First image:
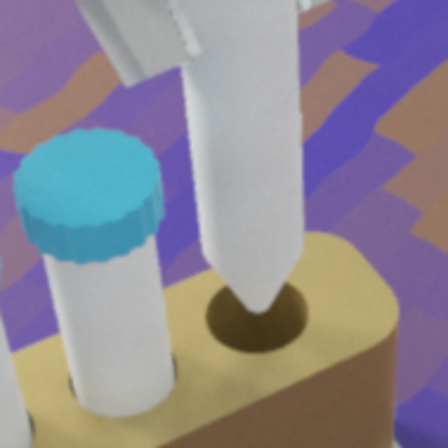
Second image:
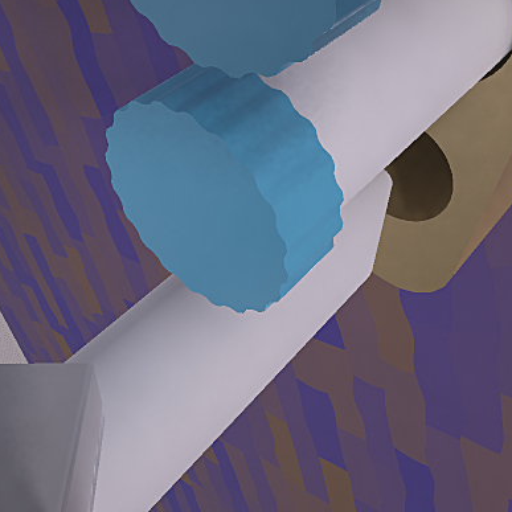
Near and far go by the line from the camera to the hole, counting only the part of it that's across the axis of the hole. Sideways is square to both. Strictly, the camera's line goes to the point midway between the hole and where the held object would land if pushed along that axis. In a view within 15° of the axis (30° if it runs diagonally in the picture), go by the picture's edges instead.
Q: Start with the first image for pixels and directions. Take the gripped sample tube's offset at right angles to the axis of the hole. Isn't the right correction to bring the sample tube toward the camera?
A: No
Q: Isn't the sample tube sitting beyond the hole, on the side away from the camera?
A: No
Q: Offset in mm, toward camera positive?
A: 1 mm
